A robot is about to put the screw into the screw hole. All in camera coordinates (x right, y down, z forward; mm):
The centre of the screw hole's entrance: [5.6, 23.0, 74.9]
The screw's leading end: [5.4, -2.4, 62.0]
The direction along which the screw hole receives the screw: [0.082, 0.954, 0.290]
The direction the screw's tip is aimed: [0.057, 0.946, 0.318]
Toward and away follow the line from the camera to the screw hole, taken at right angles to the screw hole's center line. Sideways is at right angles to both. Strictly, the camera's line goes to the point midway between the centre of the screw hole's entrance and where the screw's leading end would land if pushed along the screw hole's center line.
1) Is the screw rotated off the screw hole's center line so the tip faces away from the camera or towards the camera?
Away
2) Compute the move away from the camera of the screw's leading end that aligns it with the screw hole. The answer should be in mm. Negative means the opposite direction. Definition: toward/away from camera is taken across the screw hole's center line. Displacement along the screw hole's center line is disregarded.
4.9
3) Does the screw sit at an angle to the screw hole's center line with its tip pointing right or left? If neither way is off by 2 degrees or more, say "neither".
neither
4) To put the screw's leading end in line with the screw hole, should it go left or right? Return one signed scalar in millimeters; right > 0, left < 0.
-2.3
